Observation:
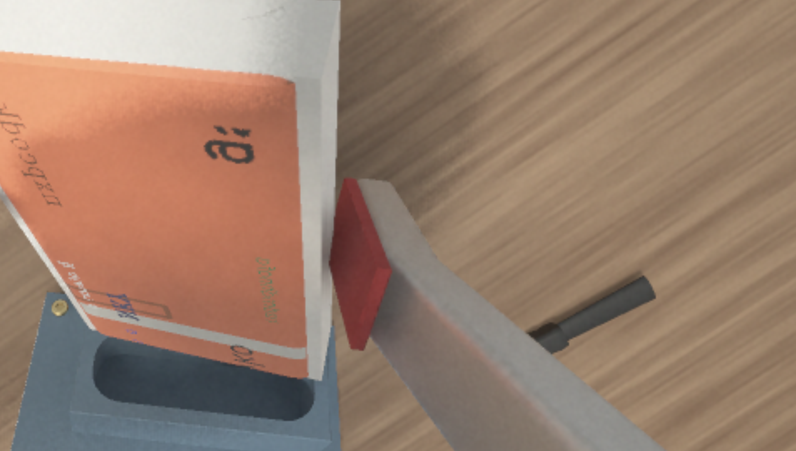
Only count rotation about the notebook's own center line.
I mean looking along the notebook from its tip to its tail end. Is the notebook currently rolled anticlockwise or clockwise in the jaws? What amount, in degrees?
Anticlockwise, 11.8 degrees

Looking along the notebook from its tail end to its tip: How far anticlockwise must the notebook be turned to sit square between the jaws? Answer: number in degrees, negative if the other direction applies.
+11.8

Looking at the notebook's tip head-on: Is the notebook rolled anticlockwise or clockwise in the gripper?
Anticlockwise
